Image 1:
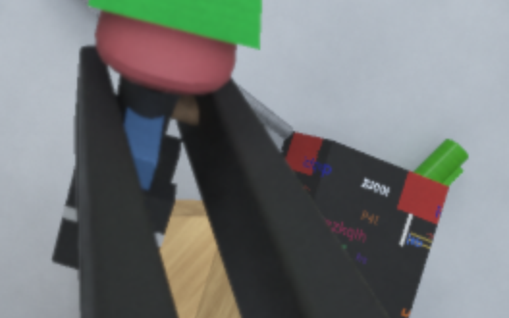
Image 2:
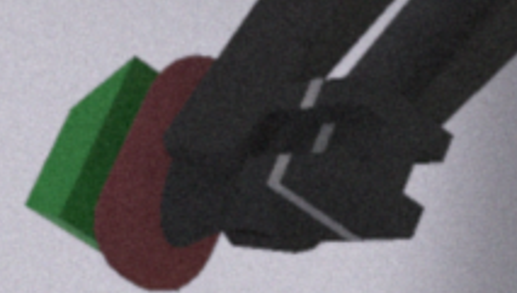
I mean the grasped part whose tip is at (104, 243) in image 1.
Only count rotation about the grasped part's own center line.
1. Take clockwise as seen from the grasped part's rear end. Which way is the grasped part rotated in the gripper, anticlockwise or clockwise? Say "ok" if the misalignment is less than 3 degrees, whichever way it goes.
clockwise
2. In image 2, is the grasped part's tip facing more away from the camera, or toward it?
toward
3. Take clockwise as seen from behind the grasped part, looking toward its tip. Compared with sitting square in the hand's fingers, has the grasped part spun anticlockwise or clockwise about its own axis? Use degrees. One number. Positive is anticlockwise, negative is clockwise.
-18
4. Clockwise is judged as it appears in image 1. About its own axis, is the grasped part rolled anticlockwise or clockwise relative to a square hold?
clockwise
